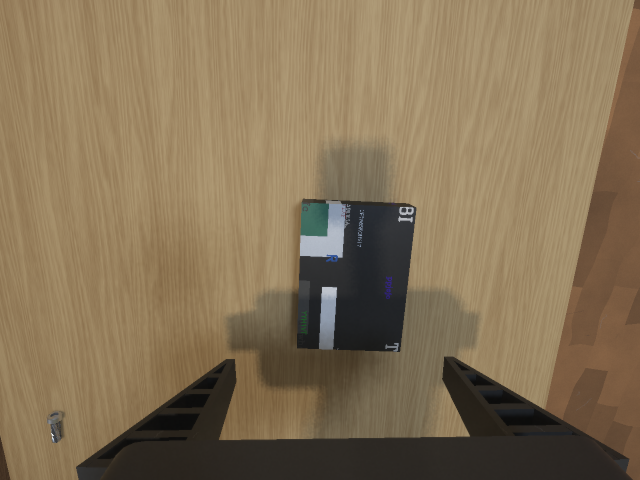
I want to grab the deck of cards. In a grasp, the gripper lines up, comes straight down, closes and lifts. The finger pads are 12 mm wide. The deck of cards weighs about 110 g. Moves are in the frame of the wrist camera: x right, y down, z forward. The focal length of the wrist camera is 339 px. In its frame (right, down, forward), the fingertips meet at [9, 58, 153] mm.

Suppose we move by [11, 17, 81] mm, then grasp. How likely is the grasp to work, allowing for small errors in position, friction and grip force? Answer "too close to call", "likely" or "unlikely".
too close to call
